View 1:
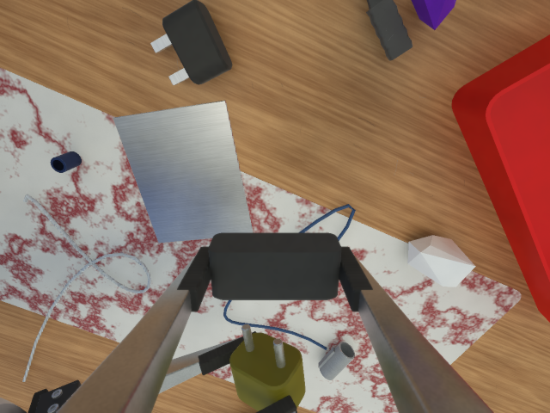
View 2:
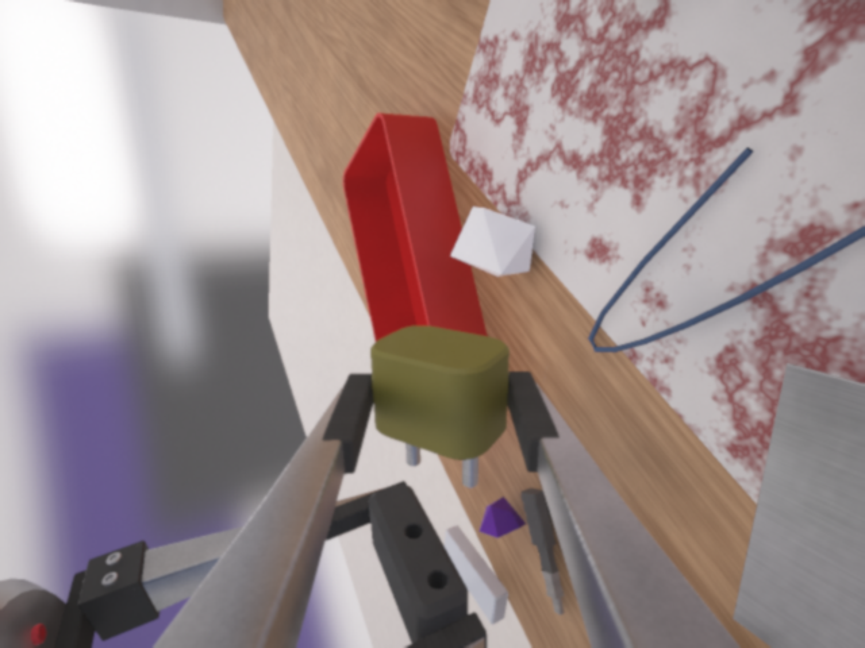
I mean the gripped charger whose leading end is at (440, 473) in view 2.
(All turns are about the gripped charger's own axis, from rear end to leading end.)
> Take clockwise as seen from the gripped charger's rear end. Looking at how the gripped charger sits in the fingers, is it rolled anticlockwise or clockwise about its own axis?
Clockwise
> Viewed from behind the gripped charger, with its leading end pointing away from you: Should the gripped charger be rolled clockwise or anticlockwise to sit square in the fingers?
Anticlockwise
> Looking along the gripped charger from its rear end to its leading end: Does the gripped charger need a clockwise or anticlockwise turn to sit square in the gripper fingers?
Anticlockwise
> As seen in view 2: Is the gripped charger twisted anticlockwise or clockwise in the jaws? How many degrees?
31 degrees clockwise
